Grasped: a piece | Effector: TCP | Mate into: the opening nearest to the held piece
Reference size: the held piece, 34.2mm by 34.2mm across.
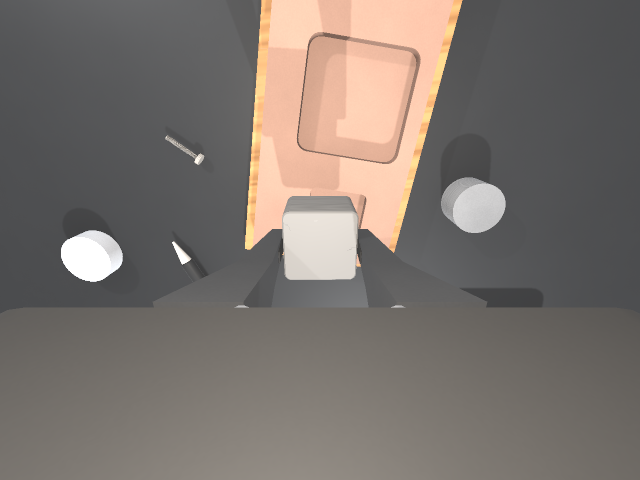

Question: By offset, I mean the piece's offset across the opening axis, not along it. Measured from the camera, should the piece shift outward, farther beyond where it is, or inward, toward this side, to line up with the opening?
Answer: Outward
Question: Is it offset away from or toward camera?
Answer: Toward
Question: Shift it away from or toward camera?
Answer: Away
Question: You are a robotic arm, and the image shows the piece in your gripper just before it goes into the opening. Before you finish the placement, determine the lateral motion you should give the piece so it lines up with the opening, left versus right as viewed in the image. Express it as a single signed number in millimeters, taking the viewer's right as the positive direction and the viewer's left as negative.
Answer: +8.8 mm
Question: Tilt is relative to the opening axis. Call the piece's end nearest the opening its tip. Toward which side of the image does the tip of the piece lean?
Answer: Left
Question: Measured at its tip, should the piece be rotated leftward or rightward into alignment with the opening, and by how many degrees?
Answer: Rightward, 2.7°
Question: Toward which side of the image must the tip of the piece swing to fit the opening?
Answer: Right
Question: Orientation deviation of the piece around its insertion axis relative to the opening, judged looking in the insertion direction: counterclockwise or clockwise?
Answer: counterclockwise
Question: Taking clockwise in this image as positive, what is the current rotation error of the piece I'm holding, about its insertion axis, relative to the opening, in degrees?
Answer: -8.8°
